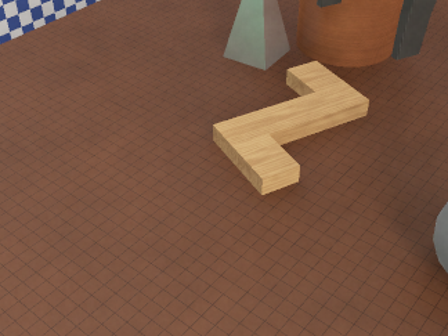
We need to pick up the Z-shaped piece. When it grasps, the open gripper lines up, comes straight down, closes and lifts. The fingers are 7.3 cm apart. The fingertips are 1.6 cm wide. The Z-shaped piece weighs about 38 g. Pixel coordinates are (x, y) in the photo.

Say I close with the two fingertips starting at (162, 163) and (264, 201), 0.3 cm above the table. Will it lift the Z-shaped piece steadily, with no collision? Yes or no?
No
